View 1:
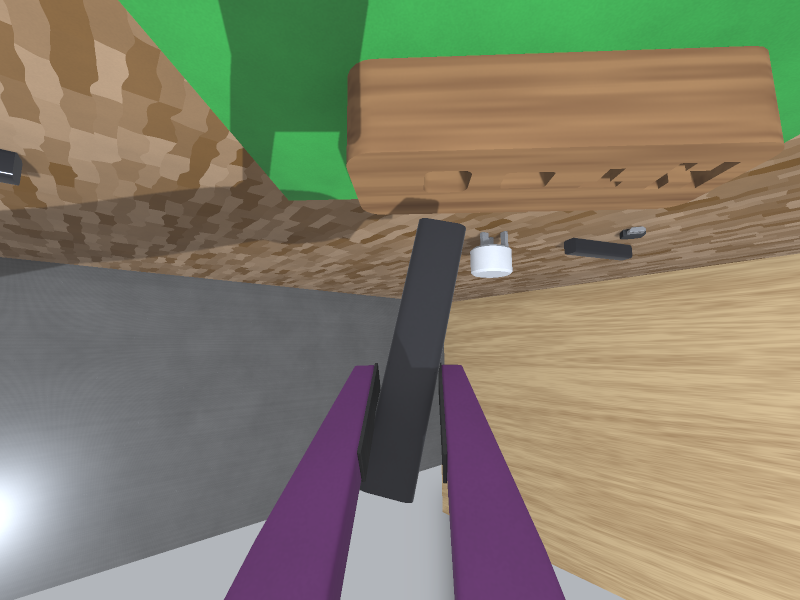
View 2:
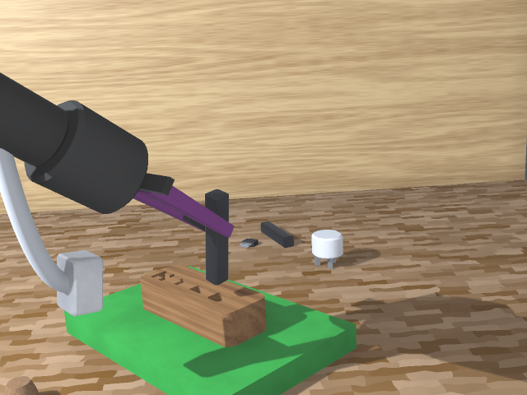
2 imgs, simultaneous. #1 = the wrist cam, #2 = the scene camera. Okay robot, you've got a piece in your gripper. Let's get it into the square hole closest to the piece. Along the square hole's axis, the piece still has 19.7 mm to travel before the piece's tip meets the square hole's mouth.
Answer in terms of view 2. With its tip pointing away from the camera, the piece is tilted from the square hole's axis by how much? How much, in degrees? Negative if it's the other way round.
13
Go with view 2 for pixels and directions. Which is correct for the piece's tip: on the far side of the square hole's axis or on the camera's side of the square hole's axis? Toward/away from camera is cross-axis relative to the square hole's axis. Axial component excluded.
Camera's side
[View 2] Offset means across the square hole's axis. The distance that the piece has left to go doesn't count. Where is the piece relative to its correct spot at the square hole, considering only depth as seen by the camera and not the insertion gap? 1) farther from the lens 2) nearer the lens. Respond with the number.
2
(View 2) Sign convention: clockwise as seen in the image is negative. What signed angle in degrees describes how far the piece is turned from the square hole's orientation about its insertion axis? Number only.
3
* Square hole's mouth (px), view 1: (446, 182)
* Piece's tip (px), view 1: (441, 231)
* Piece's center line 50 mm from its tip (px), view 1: (412, 369)
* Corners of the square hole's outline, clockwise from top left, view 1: (424, 171), (473, 170), (466, 191), (423, 192)
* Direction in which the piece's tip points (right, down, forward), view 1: [0.22, -0.95, 0.22]
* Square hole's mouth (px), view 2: (218, 296)
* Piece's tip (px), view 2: (217, 278)
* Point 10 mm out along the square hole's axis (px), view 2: (218, 287)
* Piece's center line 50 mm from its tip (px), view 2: (217, 231)
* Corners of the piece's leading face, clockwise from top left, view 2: (204, 278), (217, 271), (229, 278), (216, 286)
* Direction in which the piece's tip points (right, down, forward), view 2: [-0.04, 0.89, 0.45]
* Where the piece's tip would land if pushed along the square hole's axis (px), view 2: (218, 298)
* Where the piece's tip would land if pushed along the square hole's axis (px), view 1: (440, 179)
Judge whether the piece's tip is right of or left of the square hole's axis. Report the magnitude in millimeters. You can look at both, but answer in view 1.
Left, 2.3 mm
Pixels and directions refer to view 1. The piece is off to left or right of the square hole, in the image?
Left
